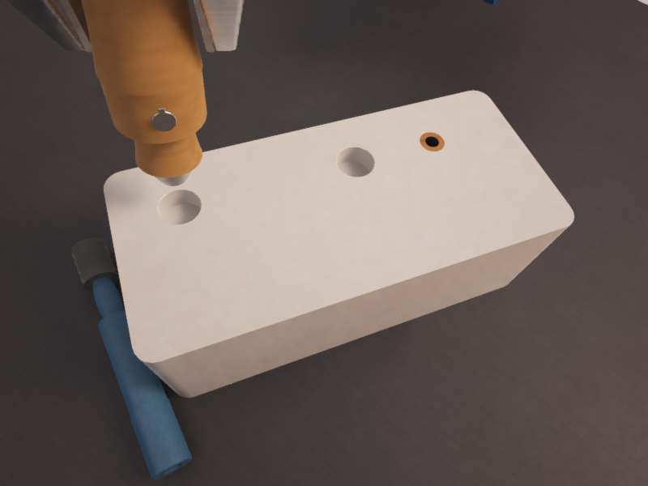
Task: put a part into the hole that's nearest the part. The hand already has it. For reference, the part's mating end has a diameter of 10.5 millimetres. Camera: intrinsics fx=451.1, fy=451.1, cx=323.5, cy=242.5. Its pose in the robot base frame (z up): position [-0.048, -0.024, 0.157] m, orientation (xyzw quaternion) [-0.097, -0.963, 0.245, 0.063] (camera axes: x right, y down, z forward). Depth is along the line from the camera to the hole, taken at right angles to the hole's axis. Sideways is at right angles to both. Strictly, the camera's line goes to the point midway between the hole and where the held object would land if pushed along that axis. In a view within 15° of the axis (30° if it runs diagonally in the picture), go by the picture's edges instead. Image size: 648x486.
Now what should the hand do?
Swing the part's tail end 5° left and 7° toward the camera, pivoting on its bottom. Shift the part 1.3 mm left and 0.7 mm away from the camera. Then push it straight in.
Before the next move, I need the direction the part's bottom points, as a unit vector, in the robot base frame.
[0.07, 0.14, -0.99]
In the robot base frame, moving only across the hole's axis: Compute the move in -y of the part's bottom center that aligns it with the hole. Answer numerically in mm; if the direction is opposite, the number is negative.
0.4
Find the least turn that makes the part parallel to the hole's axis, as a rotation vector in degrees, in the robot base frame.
[-8, 4, 0]
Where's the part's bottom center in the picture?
[173, 176]
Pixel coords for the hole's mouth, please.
[179, 206]
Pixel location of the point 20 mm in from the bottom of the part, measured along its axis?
[160, 111]
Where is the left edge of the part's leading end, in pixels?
[159, 179]
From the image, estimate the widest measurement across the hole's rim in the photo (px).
43
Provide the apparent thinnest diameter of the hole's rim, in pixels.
34
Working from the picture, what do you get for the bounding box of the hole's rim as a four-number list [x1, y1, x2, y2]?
[158, 189, 200, 224]
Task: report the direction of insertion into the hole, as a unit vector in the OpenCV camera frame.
[-0.07, 0.48, 0.87]
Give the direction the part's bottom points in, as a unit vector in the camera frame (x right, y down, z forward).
[-0.11, 0.61, 0.78]
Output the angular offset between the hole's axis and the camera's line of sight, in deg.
36
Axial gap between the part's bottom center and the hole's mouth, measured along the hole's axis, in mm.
14.4 mm
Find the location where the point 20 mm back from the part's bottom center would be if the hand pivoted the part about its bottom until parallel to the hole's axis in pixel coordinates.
[154, 121]
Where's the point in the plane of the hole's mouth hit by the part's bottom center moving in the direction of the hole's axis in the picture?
[184, 207]
